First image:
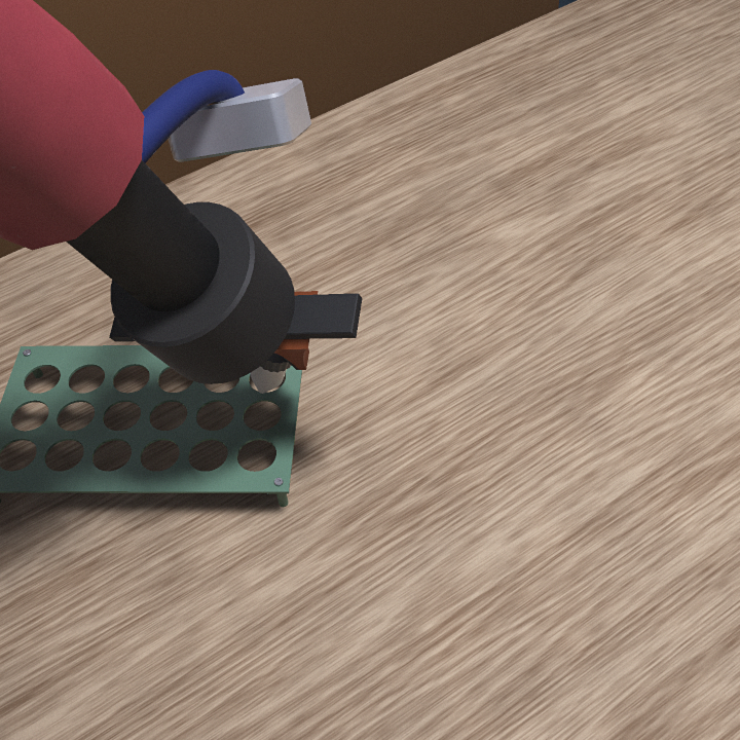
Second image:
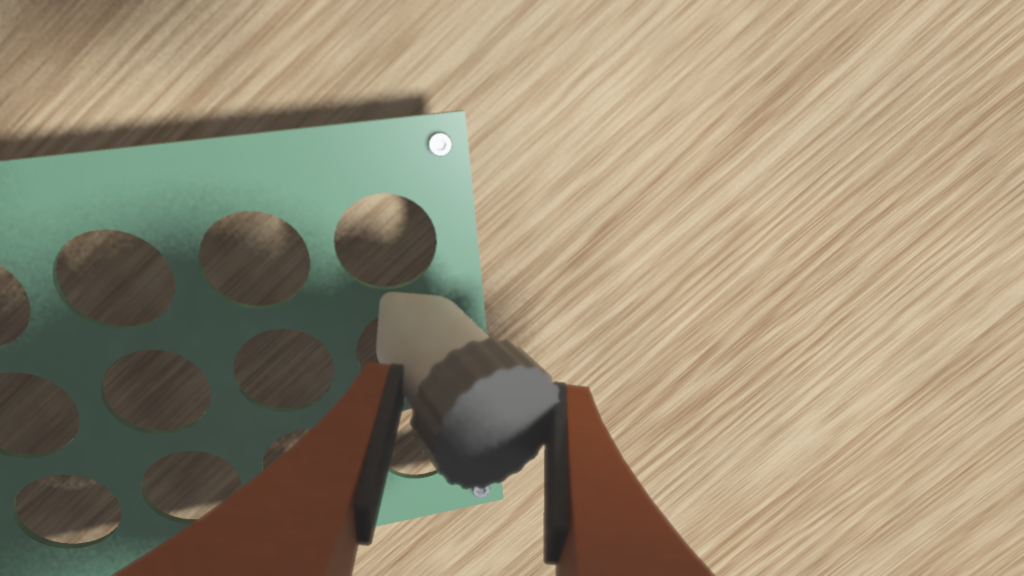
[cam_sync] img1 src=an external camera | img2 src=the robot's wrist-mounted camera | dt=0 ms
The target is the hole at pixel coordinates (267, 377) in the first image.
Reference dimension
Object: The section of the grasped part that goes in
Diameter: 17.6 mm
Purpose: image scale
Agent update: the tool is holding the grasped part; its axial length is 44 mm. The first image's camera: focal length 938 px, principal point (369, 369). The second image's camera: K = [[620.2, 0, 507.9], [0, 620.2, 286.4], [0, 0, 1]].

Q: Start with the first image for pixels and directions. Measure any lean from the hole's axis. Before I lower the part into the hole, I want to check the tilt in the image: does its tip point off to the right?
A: No

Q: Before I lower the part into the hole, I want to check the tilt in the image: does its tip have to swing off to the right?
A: Yes

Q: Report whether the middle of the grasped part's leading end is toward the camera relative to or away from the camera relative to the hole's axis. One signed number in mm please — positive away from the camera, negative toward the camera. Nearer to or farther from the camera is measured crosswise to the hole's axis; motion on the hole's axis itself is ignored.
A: -10.5

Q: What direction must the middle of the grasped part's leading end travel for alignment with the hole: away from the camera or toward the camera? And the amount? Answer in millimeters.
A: away, 10.5 mm

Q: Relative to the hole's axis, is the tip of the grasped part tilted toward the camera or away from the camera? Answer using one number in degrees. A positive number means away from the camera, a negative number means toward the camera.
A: 11

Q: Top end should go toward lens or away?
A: away
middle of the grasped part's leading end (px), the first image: (262, 389)
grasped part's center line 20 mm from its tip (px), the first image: (268, 370)
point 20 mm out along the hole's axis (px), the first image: (262, 354)
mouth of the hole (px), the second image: (386, 242)
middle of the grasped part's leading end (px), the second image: (390, 301)
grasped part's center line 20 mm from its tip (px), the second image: (431, 349)
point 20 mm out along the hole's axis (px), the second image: (390, 281)
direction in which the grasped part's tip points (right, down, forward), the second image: [-0.52, -0.41, 0.75]
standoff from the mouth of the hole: 3.7 mm
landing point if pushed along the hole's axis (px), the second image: (389, 294)
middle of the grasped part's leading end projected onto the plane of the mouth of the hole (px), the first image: (263, 394)

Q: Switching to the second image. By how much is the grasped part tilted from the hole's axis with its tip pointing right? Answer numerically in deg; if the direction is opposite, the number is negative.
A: -19

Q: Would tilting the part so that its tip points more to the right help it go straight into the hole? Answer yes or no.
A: yes
